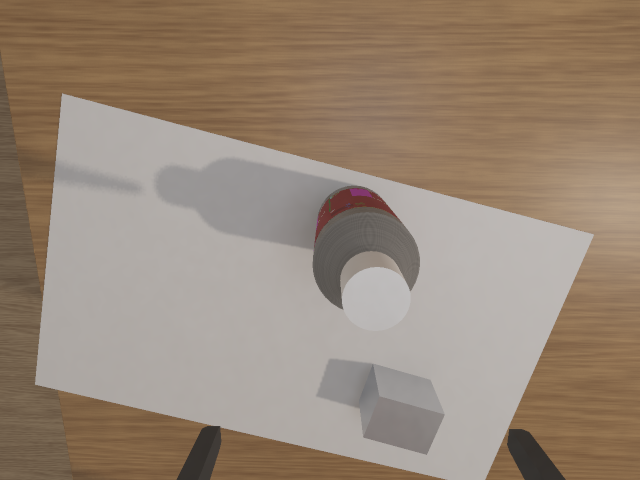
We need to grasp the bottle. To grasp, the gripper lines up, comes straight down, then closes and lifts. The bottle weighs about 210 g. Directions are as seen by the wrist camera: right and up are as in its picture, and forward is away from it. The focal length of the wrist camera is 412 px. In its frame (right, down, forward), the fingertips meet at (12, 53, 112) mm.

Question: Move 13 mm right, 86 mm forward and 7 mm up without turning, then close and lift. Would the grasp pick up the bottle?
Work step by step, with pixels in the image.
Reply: Open fingertips: (291, 334) and (453, 335)
Their height above the table: 128 mm
Way in: clear.
Between the pads: nothing. They close 11 mm to the side of it.
Answer: No.
